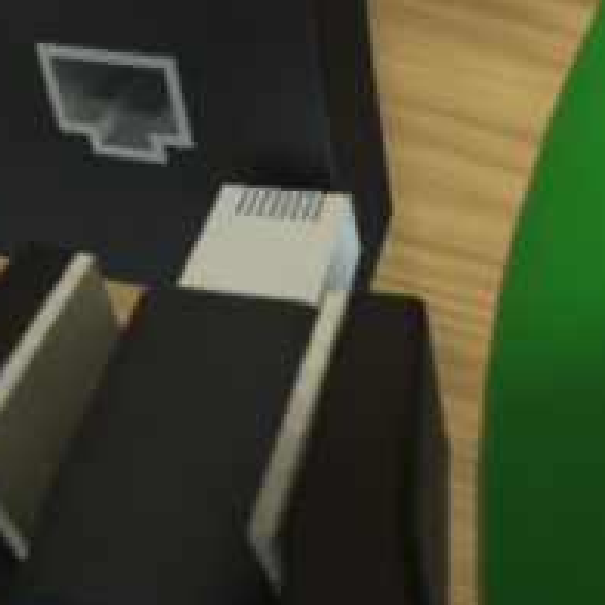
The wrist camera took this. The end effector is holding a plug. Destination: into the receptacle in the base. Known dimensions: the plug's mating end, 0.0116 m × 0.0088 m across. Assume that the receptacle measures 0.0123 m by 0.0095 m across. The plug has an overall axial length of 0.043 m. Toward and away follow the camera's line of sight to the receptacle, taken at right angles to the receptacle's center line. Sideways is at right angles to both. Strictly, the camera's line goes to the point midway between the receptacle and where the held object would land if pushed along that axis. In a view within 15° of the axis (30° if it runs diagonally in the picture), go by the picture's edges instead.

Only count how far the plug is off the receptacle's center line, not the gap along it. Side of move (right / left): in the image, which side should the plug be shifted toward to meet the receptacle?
Left

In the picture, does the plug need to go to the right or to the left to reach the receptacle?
It needs to go to the left.

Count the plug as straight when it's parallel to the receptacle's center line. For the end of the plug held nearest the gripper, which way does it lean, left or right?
right

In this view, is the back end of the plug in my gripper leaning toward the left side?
No
